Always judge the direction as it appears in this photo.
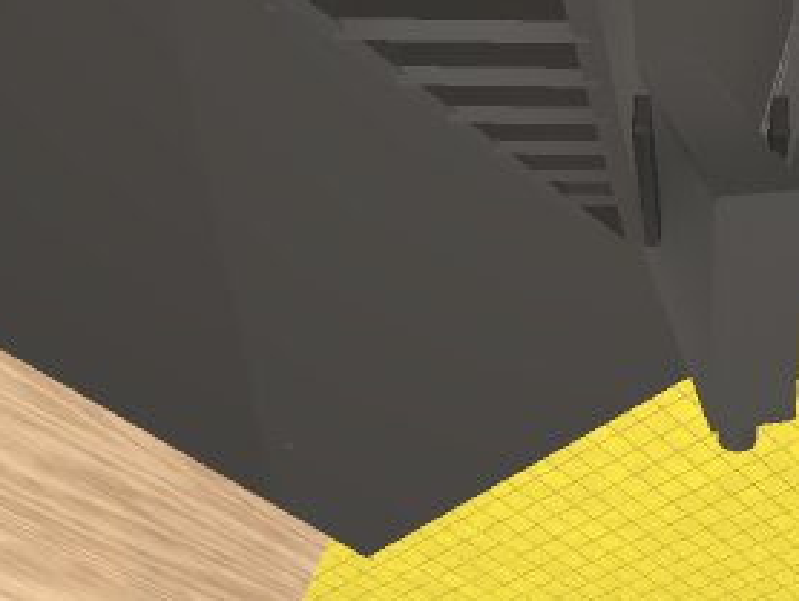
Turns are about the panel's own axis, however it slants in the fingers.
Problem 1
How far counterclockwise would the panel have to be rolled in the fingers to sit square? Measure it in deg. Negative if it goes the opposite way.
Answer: -14

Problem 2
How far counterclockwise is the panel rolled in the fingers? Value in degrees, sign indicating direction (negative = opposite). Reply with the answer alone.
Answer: 14
